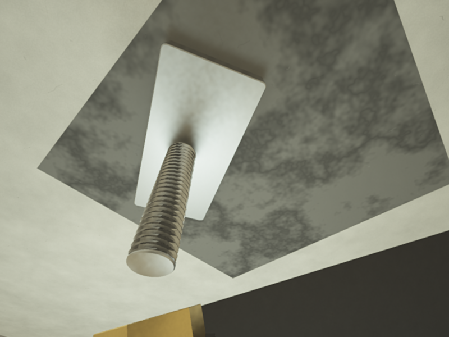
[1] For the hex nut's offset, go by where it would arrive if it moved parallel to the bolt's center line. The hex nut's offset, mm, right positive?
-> 6.5 mm

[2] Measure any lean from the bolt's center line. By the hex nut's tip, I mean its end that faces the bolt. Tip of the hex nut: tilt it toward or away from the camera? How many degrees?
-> Away, 18°

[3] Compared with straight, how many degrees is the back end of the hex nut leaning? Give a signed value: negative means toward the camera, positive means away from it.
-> +18°

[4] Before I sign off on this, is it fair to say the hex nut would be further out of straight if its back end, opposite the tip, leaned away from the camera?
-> Yes

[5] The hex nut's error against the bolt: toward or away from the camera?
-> Away

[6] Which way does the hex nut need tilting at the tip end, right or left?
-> Right
